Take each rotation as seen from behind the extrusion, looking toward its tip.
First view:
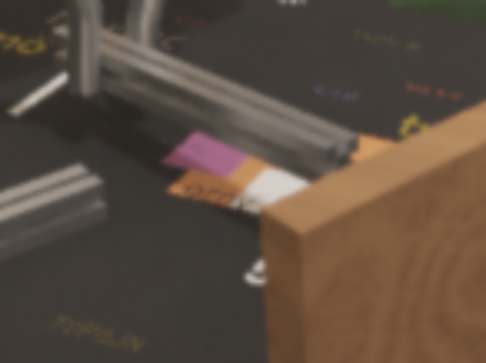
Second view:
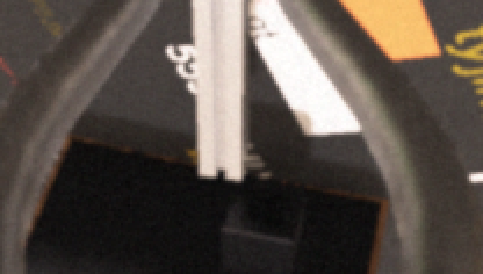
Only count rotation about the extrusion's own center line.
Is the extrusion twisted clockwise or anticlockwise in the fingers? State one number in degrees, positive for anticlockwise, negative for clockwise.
-8.9
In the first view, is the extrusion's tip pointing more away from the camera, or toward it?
Toward
